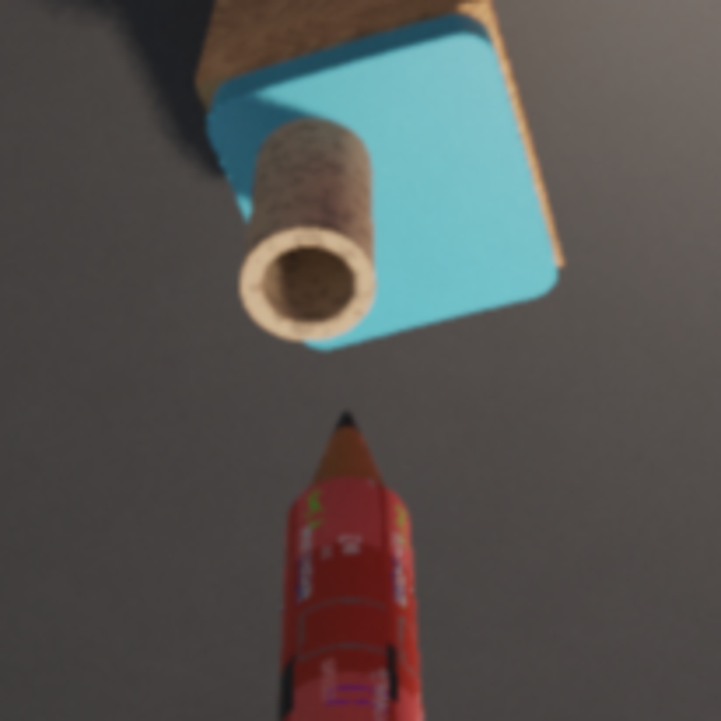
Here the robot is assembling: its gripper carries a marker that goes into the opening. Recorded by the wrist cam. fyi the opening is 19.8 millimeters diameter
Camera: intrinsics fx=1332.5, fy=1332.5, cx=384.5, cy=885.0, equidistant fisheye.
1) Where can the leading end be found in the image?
(346, 415)

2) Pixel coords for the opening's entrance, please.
(308, 286)

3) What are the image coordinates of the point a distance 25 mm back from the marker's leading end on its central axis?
(347, 503)

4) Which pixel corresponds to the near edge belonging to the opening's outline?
(308, 246)

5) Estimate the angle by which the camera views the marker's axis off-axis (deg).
32°

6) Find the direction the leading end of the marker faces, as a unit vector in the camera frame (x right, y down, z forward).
[-0.03, -0.79, 0.61]

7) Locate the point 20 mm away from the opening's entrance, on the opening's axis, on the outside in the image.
(306, 338)

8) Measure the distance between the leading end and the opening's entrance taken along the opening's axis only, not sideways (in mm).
66.2 mm

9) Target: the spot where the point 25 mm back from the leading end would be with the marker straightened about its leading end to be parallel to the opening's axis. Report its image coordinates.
(346, 515)

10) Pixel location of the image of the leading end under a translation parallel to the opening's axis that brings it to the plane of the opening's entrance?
(346, 223)

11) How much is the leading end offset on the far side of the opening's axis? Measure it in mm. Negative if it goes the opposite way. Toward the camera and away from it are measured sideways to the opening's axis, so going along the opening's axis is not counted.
-15.5

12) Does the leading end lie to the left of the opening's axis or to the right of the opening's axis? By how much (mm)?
Right, 7.5 mm

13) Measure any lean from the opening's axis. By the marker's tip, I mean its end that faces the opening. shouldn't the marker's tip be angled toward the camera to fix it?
yes
